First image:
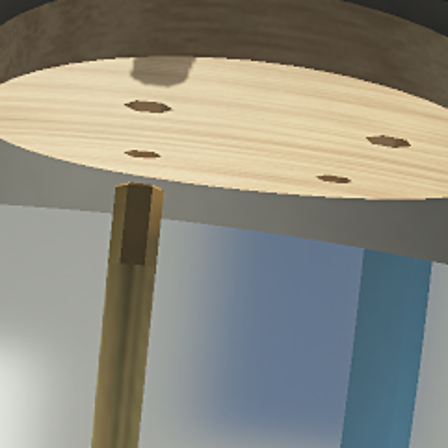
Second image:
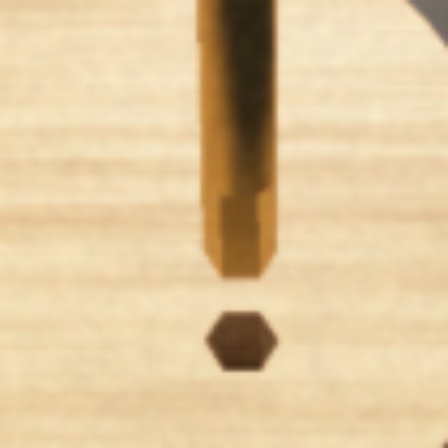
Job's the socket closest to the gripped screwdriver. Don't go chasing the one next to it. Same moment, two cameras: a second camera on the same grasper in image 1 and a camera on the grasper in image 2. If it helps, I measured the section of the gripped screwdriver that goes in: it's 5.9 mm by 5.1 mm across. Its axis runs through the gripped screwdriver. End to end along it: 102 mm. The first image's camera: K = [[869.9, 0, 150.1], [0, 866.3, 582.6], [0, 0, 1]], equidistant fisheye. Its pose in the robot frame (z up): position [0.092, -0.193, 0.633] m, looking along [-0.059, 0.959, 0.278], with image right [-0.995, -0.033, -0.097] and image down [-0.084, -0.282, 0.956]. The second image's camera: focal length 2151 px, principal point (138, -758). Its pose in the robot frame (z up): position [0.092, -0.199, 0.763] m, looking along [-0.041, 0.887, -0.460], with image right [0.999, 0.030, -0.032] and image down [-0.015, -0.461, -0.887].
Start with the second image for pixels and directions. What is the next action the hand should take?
It's lined up and straight, so slide it straight in.
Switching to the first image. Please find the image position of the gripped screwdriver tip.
(140, 186)
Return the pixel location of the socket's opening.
(148, 107)
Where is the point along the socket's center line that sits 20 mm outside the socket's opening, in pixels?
(132, 263)
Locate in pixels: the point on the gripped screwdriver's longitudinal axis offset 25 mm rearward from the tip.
(120, 387)
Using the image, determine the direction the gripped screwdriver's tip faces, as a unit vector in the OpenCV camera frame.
[0.10, -0.96, -0.28]
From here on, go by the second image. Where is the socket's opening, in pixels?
(241, 340)
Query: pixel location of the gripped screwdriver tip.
(240, 253)
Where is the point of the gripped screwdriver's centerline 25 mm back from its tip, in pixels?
(237, 23)
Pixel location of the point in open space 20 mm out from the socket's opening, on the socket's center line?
(239, 169)
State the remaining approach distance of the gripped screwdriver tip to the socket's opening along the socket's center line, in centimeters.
1.03 cm
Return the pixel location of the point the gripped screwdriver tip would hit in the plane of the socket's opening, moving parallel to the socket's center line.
(241, 339)
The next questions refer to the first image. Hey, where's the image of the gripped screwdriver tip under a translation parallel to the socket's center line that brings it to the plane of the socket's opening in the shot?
(148, 107)
